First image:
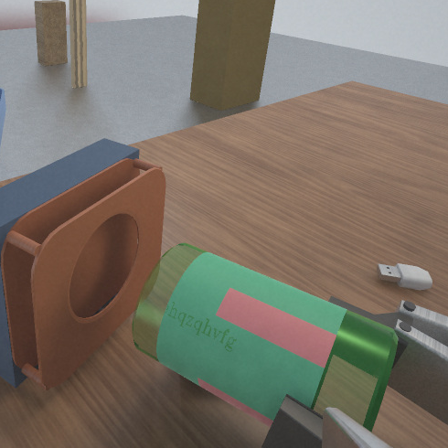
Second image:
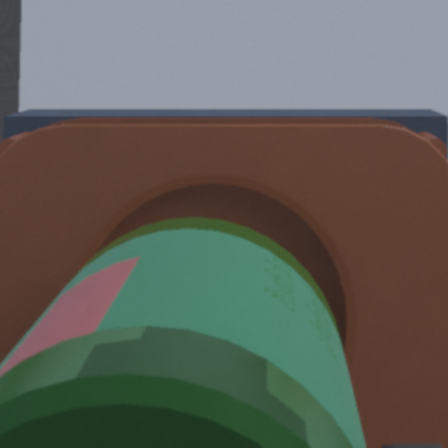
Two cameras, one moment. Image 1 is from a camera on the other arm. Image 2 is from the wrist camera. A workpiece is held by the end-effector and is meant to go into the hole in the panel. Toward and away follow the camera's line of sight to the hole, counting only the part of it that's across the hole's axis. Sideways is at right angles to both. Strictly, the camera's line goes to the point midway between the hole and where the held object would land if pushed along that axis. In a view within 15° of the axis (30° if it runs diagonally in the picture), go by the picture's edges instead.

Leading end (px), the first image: [162, 294]
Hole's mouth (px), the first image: [108, 266]
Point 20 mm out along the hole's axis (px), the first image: [141, 282]
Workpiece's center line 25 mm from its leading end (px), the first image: [211, 319]
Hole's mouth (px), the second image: [212, 322]
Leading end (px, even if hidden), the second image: [193, 368]
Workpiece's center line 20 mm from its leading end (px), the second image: [183, 408]
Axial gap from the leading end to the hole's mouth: 33 mm
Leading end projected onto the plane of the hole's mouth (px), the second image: [204, 319]
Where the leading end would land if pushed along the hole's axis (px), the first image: [106, 267]

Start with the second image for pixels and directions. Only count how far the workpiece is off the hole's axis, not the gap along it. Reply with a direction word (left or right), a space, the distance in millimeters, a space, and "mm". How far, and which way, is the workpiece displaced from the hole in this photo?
left 1 mm

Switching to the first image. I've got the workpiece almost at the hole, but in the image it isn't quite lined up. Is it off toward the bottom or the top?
bottom

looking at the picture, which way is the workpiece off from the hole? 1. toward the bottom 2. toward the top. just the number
1
